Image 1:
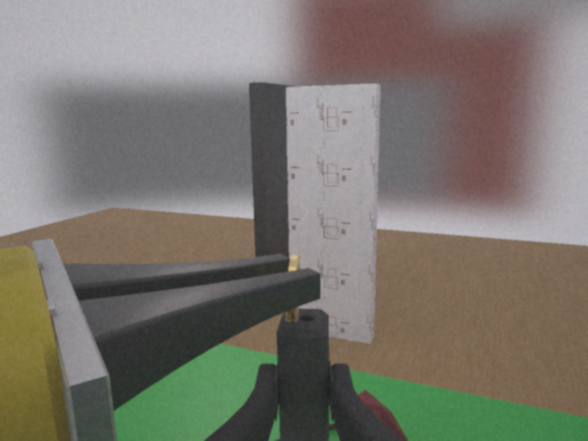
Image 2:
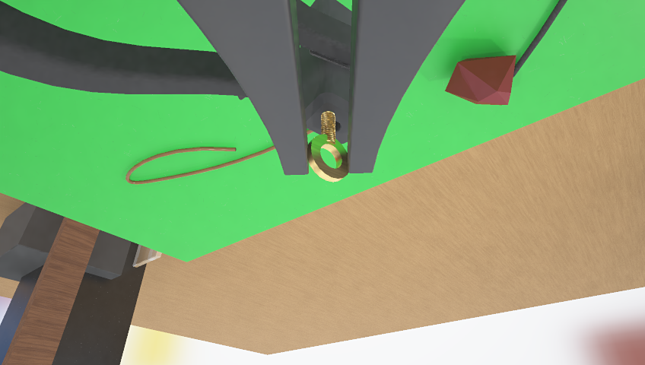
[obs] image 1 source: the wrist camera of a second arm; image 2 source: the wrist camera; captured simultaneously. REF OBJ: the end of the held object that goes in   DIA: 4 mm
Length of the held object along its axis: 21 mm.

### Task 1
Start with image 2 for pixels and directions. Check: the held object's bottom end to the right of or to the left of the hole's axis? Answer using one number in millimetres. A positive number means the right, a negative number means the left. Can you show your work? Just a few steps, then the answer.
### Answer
Tip at (328, 115), hole at (332, 126)
Gap along the axis ≈ 1.7 mm
Pushed straight in, it lands at (327, 110)
Its miss has a component of 4.5 px to the left
Scale that way ≈ 3.39 px/mm
Offset = 4.5 / 3.39 = 1.3 mm
Answer: -1.3

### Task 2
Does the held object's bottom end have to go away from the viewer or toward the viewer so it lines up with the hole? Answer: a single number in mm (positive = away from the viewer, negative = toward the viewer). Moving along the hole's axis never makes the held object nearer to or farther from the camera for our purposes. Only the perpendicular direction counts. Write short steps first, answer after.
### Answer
Image 2: tip at (328, 115), hole at (332, 126)
Image 1: tip at (291, 319), hole at (306, 318)
Let g be the gap along the axis, d the offset away from image 2's camera, and s the offset to the right in image 2
s ≈ -1.3 mm
In image 2 it looks -3.3 mm out along the axis: 0.73 g + 0.68 d + 0.01 s = -3.3
In image 1 it looks -4.9 mm across the axis (right is positive): 0.83 d - 0.55 s = -4.9
Solving: g = 1.8 mm, d = -6.8 mm
Answer: +6.8

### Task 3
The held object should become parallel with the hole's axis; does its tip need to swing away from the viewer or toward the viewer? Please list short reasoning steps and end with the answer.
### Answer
Tip at (328, 115)
20 mm back along its center line: (328, 175)
If it were straight, that would be at (329, 171)
The difference has a component of 3.7 px away from the viewer
At about 2.29 px/mm, that's 3.7 / 2.29 = 1.6 mm
Its tail end leans asin(1.6 / 20) = 5° that way, so its tip points toward the viewer
Answer: away
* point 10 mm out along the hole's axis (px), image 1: (306, 289)
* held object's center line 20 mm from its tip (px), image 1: (295, 259)
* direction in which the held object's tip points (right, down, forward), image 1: [-0.06, 0.98, 0.20]
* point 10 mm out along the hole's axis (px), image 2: (333, 152)
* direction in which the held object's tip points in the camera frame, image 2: [0.00, -0.86, 0.50]
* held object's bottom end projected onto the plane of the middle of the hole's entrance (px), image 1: (291, 325)
